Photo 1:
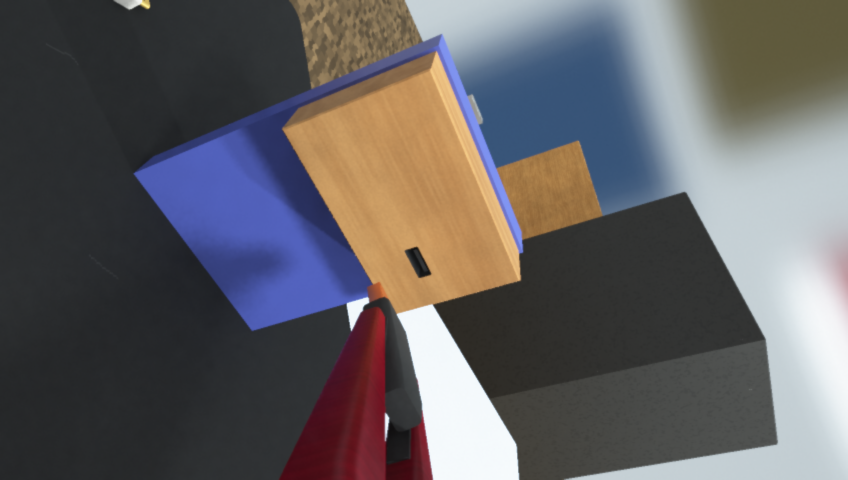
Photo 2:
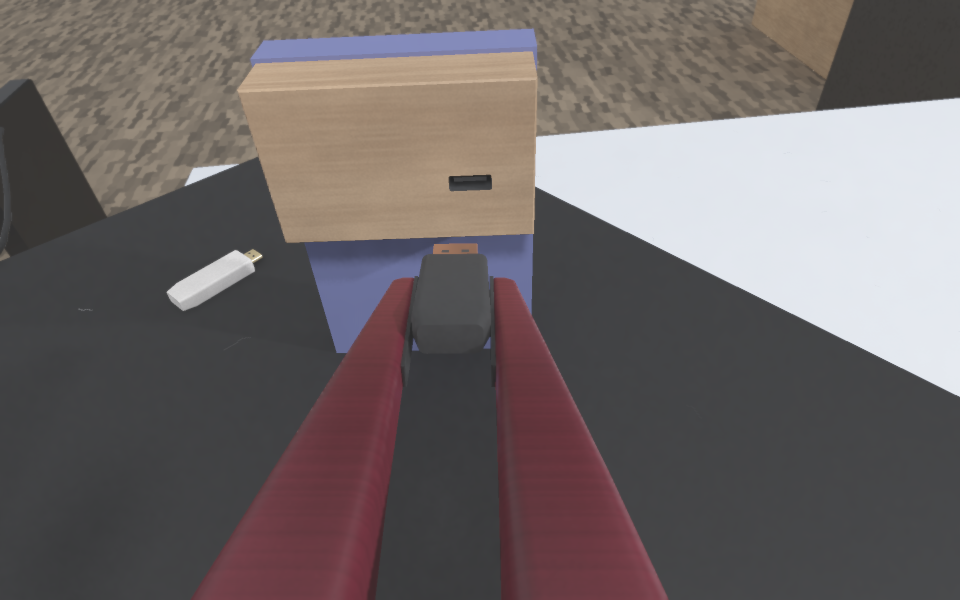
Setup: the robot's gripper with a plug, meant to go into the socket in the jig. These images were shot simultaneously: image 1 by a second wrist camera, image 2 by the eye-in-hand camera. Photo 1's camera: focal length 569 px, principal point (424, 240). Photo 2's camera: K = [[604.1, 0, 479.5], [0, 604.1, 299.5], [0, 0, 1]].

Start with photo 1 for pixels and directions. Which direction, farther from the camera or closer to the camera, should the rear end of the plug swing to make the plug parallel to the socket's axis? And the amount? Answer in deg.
farther, 8°
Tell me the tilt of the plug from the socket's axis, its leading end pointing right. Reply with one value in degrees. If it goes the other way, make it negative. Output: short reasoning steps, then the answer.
Leading end at (380, 298)
30 mm back along its center line: (391, 359)
If it were straight, that would be at (362, 368)
The difference has a component of 26.5 px right
At about 3.72 px/mm, that's 26.5 / 3.72 = 7.1 mm
Its rear end leans asin(7.1 / 30) = 14° that way, so its leading end points left
Answer: -14
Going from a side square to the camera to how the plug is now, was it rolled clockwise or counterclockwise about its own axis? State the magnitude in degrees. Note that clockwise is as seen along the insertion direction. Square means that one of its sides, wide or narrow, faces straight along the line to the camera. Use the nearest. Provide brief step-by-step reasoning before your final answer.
Across its leading end, its midline runs from (374, 301) to (387, 295)
Square to the camera, that would run from (373, 299) to (387, 297)
So it's rolled about 15° counterclockwise
Answer: counterclockwise, 15°
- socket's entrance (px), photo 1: (418, 262)
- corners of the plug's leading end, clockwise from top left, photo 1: (366, 286), (379, 281), (394, 309), (381, 315)
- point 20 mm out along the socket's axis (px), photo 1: (411, 299)
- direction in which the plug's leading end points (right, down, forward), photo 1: [-0.16, -0.46, 0.87]
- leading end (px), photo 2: (455, 251)
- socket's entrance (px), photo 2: (470, 183)
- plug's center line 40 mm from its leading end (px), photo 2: (451, 319)
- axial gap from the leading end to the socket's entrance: 21.2 mm
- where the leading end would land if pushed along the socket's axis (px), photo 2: (457, 208)
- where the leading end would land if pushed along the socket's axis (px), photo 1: (390, 259)
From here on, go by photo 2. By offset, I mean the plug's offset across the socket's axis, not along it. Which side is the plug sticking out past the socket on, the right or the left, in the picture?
left
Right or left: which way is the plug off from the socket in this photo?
It's off to the left.
